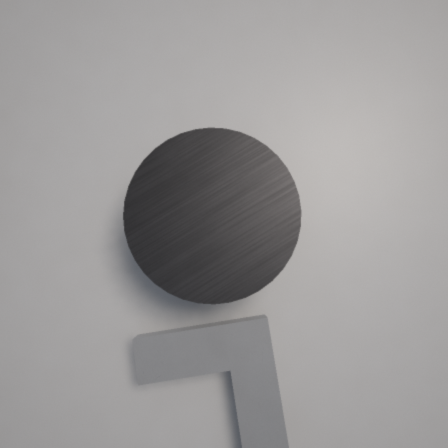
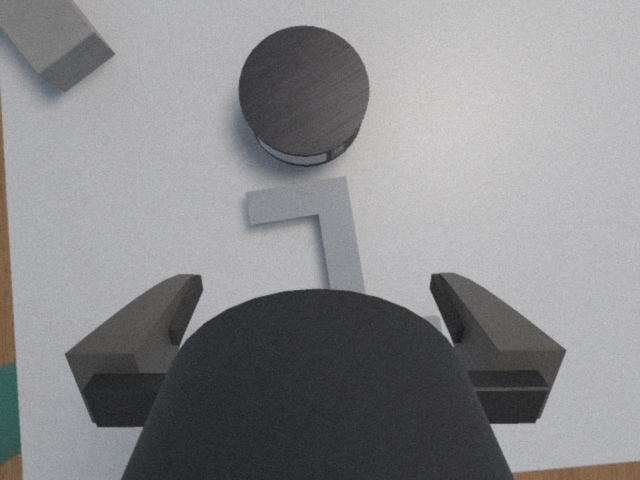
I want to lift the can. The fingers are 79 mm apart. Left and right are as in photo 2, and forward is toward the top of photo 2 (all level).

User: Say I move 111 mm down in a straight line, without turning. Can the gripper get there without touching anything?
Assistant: Yes.
